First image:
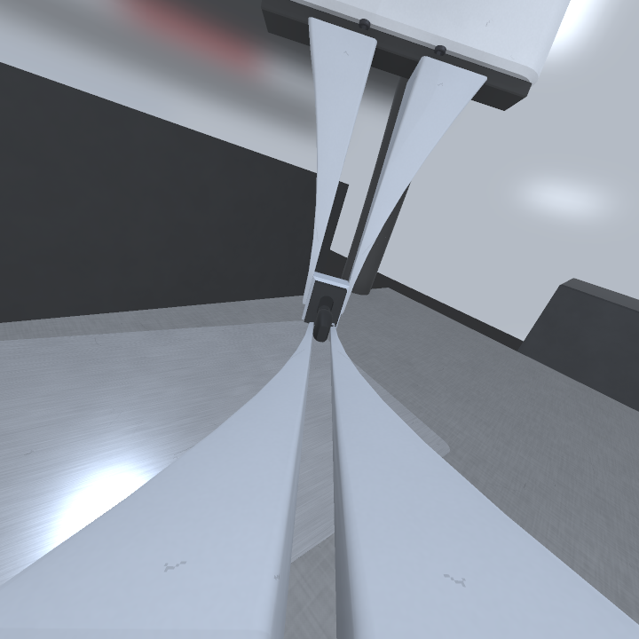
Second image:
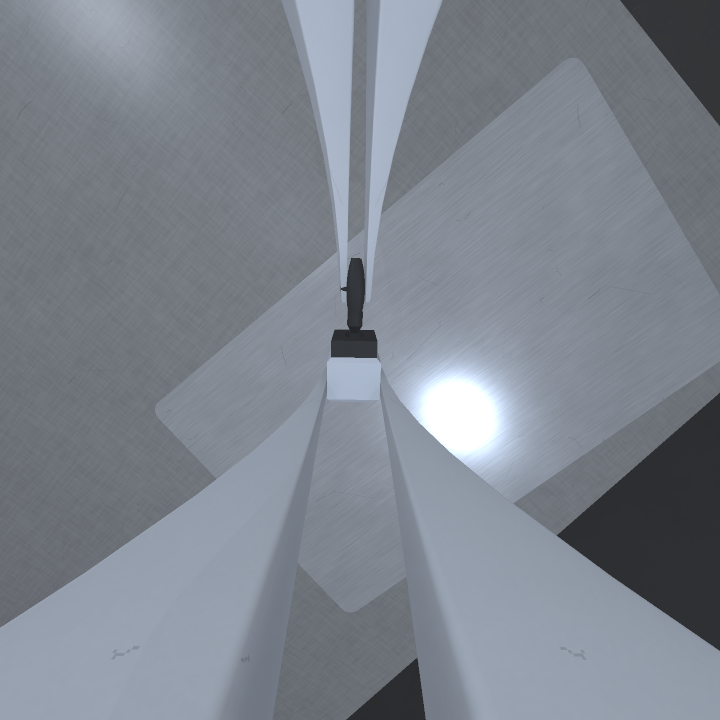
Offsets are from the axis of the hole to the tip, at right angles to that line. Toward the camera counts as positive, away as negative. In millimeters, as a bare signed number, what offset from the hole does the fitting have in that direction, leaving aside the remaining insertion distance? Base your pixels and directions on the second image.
-4
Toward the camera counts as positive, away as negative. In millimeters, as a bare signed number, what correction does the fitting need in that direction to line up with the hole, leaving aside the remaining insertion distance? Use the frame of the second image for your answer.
4
